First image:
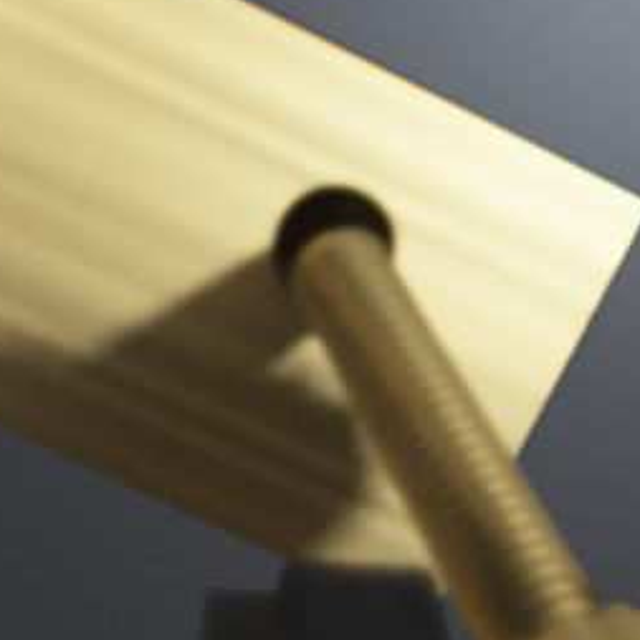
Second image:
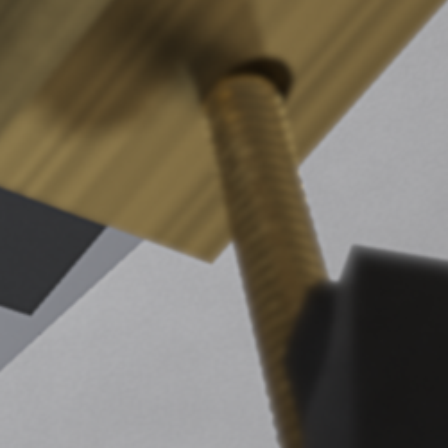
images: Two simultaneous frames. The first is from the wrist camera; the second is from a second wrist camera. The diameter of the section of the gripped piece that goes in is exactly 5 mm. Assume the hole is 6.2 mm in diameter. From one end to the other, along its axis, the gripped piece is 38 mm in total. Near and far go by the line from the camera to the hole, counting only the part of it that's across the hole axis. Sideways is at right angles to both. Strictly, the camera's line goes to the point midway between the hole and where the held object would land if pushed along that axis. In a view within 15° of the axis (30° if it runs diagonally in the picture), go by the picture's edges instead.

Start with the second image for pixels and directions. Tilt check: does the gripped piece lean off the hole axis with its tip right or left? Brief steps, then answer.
Tip at [240, 104]
10 mm back along its center line: [267, 211]
If it were straight, that would be at [315, 205]
The difference has a component of 41.7 px left
At about 16.73 px/mm, that's 41.7 / 16.73 = 2.5 mm
Its rear end leans asin(2.5 / 10) = 14° that way, so its tip points right
Final answer: Right
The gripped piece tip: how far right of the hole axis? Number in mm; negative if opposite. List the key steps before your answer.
Tip at [240, 104], hole at [250, 94]
Gap along the axis ≈ 0.8 mm
Pushed straight in, it lands at [234, 96]
Its miss has a component of 14.1 px left
Scale that way ≈ 15.58 px/mm
Offset = 14.1 / 15.58 = 0.9 mm
Final answer: -0.9
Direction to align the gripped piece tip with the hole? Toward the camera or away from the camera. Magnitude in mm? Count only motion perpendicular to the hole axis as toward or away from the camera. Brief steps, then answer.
The second image: tip at [240, 104], hole at [250, 94]
The first image: tip at [340, 273], hole at [334, 246]
Let g be the gap along the axis, d the offset away from the second image's camera, and s the offset to the right in the second image
s ≈ -0.9 mm
In the second image it looks 0.2 mm out along the axis: 0.75 g + 0.66 d = 0.2
In the first image it looks 0.8 mm across the axis (down is positive): -0.99 d - 0.1 s = 0.8
Solving: g = 0.9 mm, d = -0.7 mm
Final answer: 0.7 mm away
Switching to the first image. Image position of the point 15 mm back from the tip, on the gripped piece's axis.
[440, 449]
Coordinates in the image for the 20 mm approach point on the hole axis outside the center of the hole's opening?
[455, 349]
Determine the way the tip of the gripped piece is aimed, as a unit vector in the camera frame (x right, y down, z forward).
[-0.15, -0.43, 0.89]
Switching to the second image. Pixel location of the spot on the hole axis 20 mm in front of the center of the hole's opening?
[411, 307]
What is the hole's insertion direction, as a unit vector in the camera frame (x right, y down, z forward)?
[-0.31, -0.59, 0.74]
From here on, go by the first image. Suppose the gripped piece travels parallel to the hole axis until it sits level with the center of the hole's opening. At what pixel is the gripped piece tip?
[336, 269]
